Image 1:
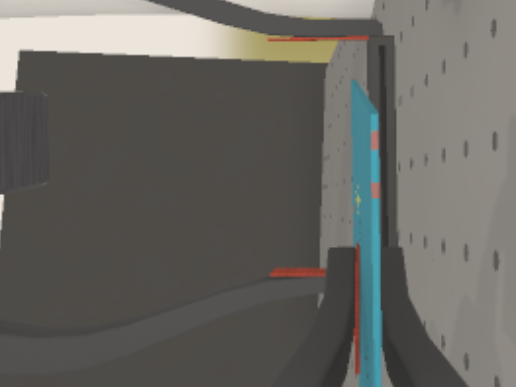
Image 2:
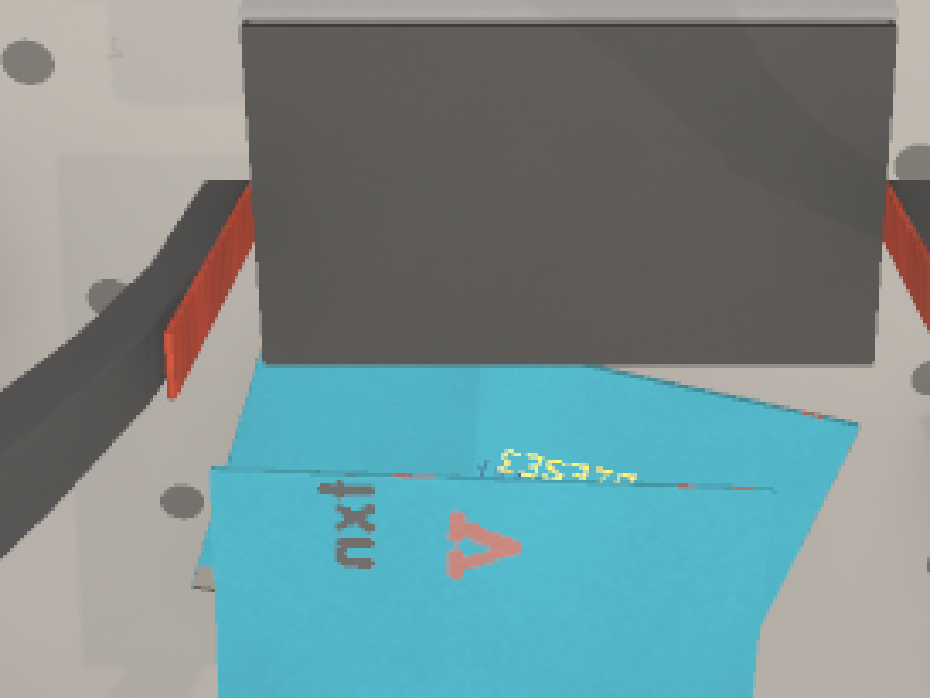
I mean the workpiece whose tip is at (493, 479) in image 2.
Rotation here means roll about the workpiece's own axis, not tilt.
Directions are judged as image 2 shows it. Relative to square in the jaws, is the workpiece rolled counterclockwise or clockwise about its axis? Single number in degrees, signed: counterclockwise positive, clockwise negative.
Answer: +0.1
